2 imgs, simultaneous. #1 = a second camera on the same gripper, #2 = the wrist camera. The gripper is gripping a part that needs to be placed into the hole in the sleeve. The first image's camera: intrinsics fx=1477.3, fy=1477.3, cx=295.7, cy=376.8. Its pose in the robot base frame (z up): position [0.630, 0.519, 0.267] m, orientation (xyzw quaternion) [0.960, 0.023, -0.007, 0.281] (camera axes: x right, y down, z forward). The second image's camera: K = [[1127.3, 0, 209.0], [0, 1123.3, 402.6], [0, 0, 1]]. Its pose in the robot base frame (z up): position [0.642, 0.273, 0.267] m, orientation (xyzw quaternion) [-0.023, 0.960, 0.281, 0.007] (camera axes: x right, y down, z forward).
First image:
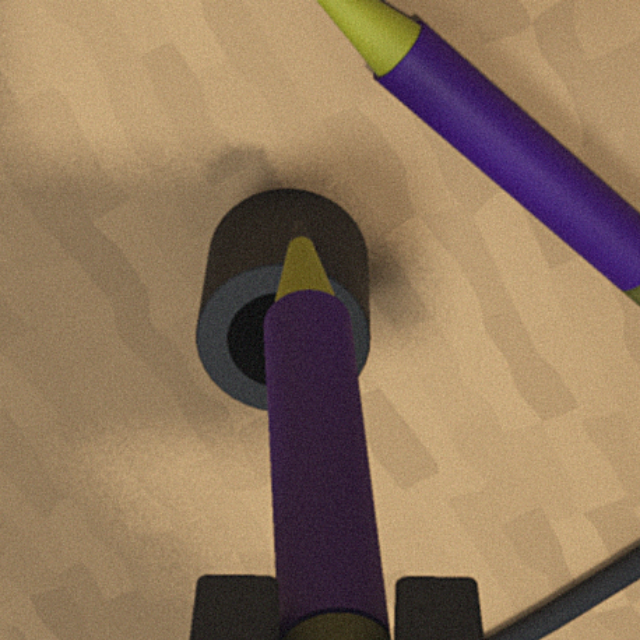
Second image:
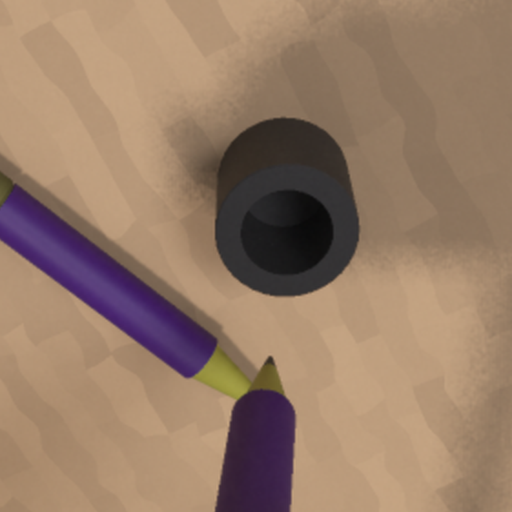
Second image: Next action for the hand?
Swing the part's back end 4° right and 6° farther from the camera, pivoting on its leading end. Move the part 5.4 mm right and 27.9 mm closer to the camera. Then guide it straight in.
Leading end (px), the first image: (298, 223)
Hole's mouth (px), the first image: (283, 341)
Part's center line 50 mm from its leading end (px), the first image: (314, 407)
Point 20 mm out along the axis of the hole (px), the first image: (279, 400)
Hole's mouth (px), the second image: (287, 233)
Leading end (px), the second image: (270, 358)
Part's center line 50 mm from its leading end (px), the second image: (257, 466)
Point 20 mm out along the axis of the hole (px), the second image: (290, 272)
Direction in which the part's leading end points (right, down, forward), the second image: [0.10, -0.46, 0.89]
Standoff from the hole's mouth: 7.7 mm
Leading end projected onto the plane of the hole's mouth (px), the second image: (269, 342)
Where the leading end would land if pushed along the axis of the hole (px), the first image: (299, 203)
